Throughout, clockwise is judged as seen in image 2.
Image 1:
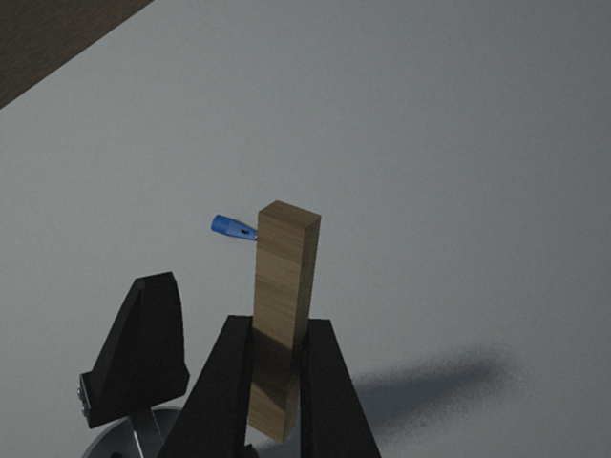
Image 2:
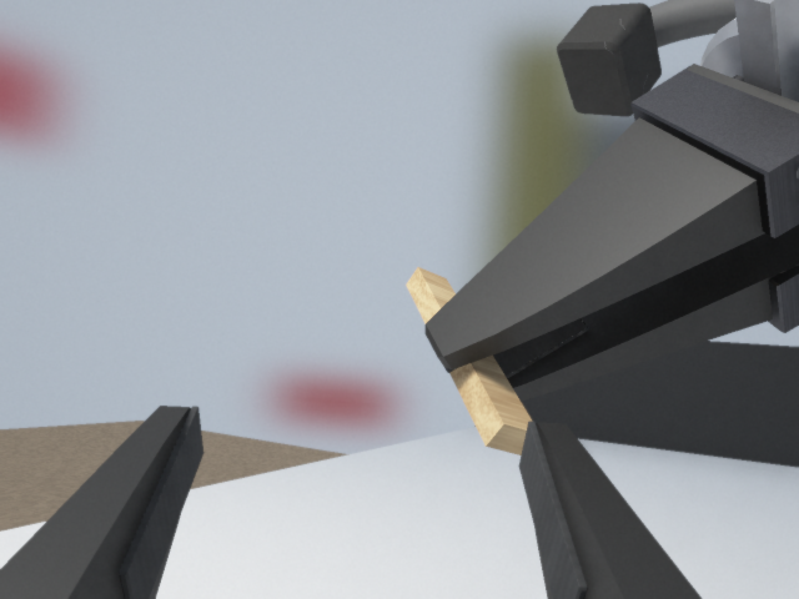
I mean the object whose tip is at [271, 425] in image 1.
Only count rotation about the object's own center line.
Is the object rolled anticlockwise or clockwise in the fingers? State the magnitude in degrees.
Anticlockwise, 30°
